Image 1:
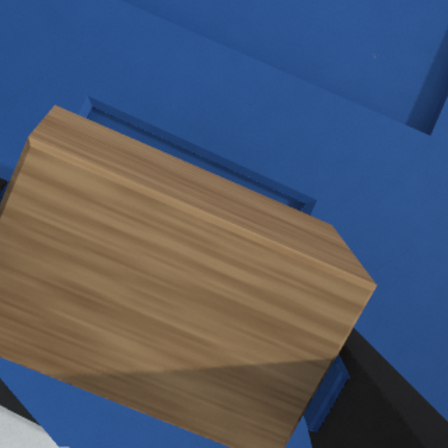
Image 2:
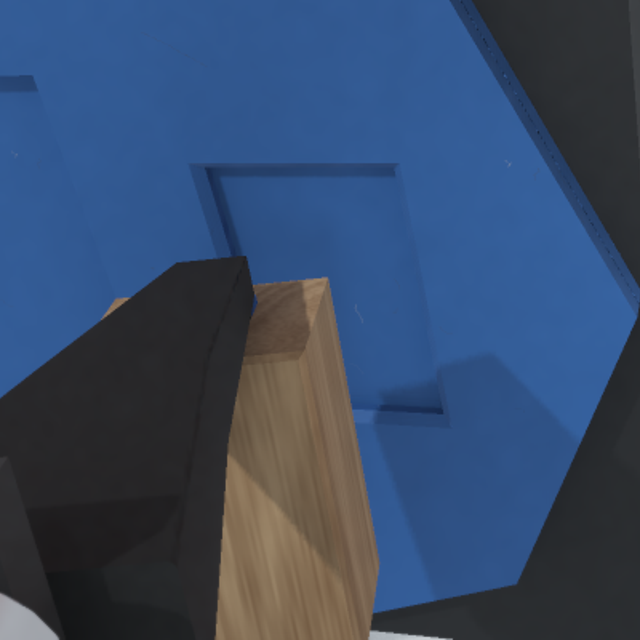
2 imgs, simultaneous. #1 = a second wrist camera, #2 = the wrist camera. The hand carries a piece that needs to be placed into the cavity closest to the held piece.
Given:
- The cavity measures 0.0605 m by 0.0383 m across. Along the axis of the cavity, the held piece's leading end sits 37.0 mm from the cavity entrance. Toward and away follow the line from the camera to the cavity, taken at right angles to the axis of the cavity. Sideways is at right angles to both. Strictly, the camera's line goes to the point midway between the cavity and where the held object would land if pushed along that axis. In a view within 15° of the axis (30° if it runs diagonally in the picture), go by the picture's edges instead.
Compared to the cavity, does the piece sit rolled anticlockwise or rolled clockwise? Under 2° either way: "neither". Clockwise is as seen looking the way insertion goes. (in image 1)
neither

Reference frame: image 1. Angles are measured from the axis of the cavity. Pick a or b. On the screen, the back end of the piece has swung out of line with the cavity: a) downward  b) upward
a

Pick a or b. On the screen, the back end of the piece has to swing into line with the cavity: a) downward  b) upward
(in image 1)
b

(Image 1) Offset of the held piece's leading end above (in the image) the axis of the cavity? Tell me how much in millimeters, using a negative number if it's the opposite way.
-0.3
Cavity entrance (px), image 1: (166, 222)
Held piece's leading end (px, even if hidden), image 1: (158, 243)
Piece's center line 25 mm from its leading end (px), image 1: (159, 311)
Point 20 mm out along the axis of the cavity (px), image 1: (162, 231)
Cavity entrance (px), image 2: (326, 302)
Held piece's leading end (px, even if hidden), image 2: (255, 434)
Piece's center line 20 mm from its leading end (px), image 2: (229, 508)
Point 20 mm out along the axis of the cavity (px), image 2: (290, 368)
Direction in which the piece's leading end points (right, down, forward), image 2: [0.00, -0.35, 0.94]
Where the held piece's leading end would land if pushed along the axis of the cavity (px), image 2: (328, 302)
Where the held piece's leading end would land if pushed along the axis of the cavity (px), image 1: (165, 223)

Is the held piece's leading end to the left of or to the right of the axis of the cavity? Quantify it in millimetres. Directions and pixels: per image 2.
Right, 0.3 mm

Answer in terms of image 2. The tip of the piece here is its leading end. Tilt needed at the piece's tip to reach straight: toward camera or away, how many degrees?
Toward, 16°

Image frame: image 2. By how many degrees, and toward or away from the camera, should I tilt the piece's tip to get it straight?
16 degrees, toward the camera.
